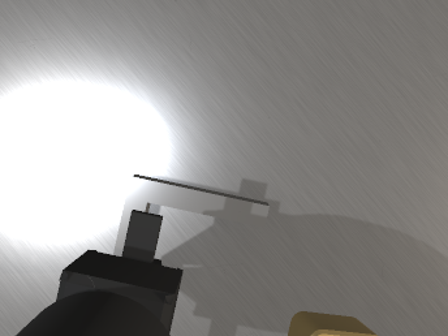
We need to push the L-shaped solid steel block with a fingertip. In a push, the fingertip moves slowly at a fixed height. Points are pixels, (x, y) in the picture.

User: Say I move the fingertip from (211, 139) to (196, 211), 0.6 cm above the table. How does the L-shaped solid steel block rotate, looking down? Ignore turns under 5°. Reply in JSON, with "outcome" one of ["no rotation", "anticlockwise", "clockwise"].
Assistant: {"outcome": "clockwise"}
